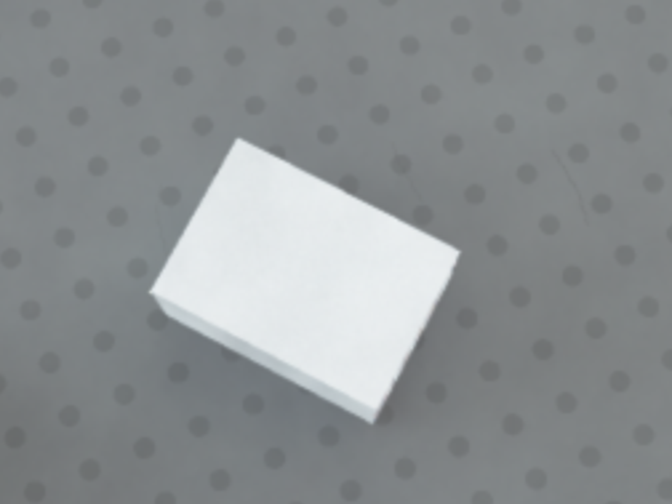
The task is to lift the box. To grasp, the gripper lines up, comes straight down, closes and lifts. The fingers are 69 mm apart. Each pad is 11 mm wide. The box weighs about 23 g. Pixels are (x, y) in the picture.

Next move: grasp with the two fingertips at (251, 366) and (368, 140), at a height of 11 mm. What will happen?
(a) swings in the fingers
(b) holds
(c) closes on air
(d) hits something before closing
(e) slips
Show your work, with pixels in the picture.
Way in: clear.
The fingers overlap it by 20 mm from their tips.
Width at the pads: 44 mm
Once gripped, the pads press on it head-on.
Weight: about 23 g
Center of mass: (307, 284), 4 mm horizontally from the middle of where it's gripped
The pads can hold that.
Answer: b
